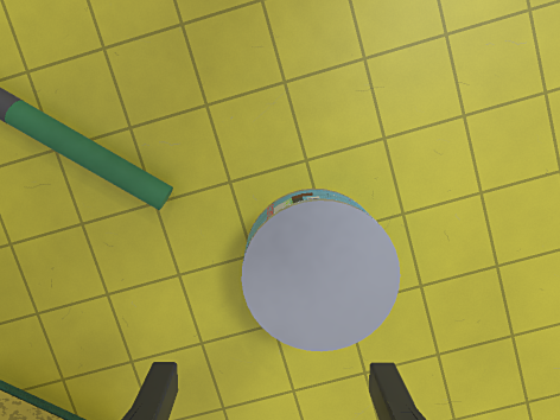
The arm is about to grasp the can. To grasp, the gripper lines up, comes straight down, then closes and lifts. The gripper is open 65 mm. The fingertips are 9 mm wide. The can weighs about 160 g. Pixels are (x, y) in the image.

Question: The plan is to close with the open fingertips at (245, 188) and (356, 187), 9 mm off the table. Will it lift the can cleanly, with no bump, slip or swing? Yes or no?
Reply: No
